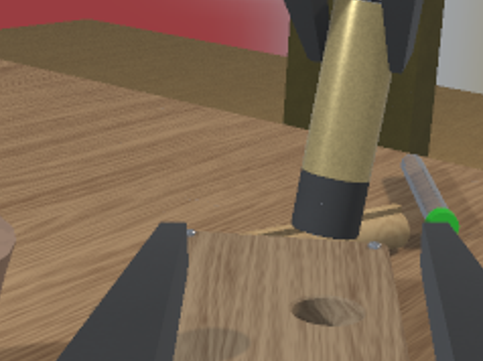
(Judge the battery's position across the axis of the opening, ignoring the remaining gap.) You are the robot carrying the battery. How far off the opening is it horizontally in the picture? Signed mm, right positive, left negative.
-2.9 mm
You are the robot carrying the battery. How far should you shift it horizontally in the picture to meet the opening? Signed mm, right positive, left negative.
+2.9 mm
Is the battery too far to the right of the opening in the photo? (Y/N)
N
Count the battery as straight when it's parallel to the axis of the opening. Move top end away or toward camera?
toward
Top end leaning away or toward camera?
away
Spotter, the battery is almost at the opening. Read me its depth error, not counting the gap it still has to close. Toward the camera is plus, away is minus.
+3.9 mm
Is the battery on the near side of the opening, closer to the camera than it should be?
Yes
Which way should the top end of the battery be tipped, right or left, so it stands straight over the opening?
It should be tipped left.
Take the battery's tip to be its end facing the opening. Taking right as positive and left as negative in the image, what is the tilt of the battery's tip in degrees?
-7°
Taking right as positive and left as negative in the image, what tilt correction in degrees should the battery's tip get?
7°
